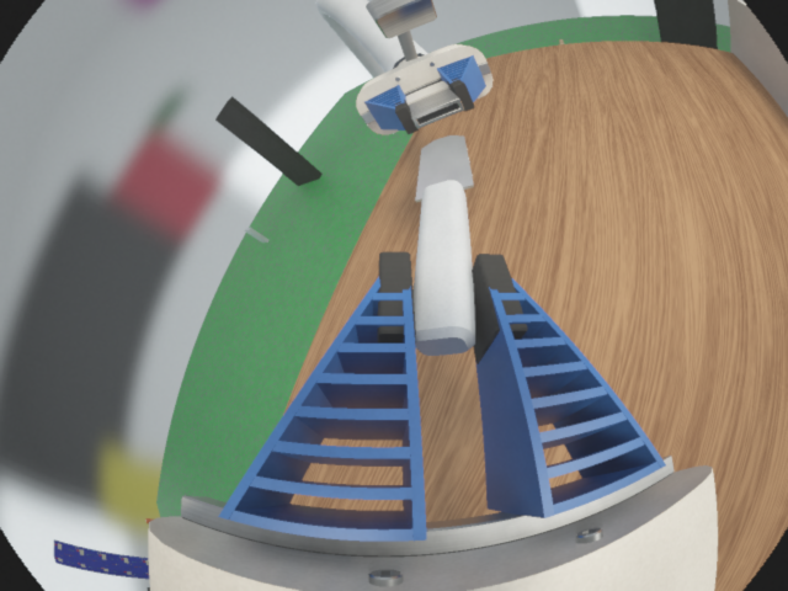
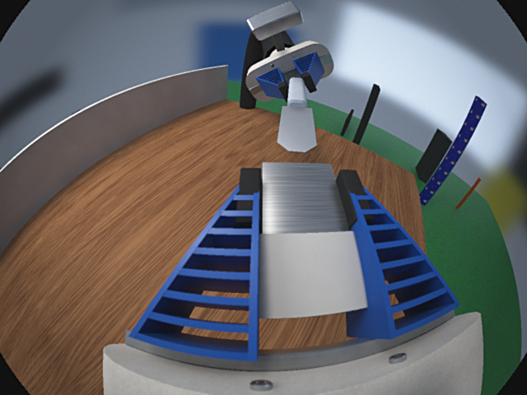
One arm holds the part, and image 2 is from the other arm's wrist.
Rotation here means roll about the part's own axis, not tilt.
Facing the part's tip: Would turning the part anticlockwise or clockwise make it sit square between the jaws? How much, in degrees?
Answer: 27 degrees anticlockwise
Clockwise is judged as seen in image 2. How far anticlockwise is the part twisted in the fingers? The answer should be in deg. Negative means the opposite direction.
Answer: -27
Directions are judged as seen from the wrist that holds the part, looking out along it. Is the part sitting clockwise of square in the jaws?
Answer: no
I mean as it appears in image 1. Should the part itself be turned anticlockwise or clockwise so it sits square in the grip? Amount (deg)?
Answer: 27 degrees clockwise
